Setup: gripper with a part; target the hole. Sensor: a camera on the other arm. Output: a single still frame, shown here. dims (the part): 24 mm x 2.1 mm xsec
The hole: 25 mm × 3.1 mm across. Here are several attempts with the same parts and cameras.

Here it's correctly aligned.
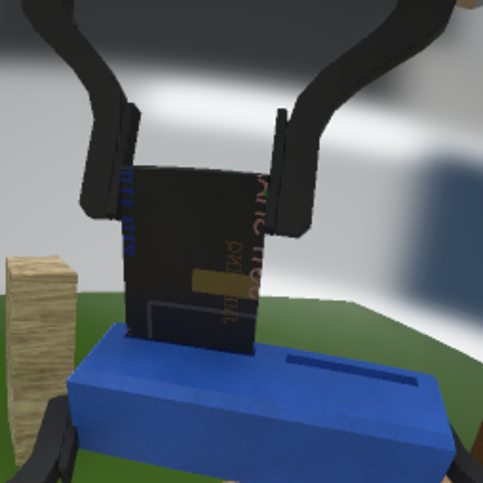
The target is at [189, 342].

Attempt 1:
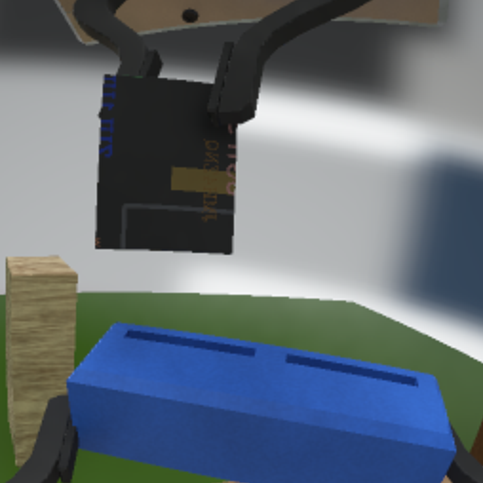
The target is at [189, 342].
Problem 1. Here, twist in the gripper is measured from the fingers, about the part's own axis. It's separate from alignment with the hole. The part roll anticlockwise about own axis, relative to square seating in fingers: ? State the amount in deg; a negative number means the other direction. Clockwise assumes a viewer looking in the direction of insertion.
31
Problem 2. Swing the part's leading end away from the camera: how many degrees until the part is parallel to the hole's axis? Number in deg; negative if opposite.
21
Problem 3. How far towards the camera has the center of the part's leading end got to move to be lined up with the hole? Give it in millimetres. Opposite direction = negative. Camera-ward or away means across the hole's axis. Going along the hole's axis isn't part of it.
2.4
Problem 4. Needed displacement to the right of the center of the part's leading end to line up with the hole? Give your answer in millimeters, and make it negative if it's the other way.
4.6

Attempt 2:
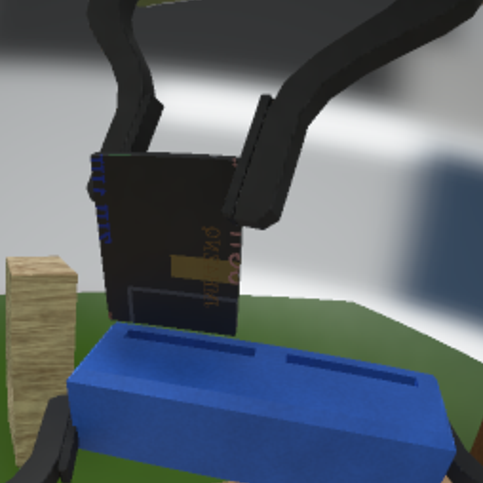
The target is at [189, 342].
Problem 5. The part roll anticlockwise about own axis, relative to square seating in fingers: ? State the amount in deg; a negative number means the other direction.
20
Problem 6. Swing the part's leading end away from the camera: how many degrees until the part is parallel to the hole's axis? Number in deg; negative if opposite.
-7
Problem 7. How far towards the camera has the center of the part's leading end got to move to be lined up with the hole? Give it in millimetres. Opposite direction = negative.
0.9
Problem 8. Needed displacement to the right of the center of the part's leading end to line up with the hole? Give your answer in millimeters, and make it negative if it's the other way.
3.3

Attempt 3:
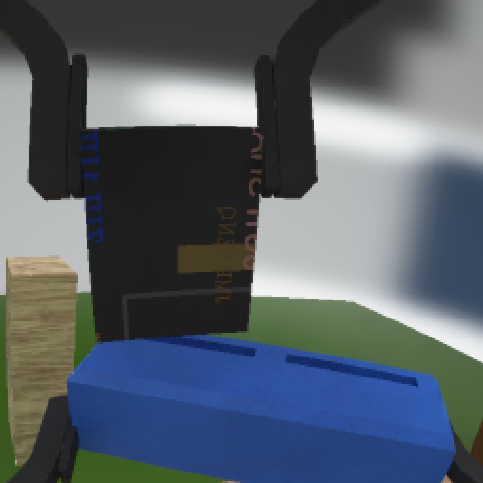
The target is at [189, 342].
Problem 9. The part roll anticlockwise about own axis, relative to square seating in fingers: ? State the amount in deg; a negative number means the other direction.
7
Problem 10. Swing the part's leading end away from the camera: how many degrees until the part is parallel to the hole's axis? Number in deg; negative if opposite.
-1
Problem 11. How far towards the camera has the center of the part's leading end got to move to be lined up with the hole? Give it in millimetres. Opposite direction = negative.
-11.5
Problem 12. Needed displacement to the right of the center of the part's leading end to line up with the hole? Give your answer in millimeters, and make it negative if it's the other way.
2.8

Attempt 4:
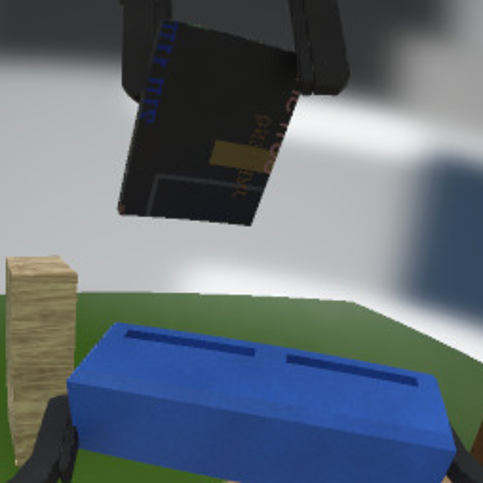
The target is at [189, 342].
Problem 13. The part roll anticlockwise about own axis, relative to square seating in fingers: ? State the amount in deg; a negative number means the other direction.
24
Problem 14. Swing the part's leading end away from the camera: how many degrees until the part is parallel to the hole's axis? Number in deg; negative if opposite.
-11
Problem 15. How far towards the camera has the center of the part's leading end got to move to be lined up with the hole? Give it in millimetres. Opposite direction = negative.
2.8
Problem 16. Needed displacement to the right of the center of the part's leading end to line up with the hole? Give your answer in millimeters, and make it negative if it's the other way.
0.9

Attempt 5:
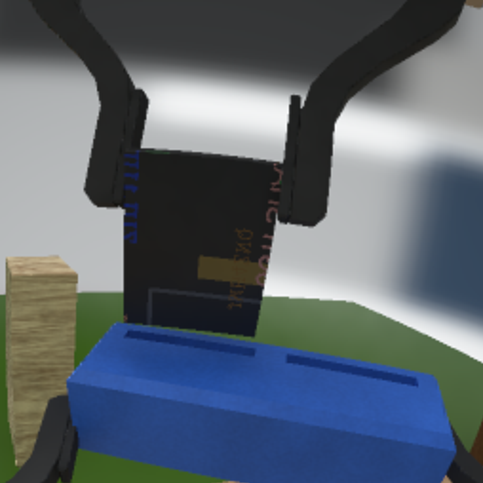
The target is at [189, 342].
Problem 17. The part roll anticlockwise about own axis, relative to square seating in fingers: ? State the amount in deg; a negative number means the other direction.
10
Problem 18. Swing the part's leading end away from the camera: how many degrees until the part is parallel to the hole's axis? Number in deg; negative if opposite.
-6
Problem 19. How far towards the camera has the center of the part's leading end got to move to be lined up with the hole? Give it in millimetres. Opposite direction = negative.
0.1
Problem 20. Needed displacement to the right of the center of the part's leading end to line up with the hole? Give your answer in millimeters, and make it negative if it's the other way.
0.0
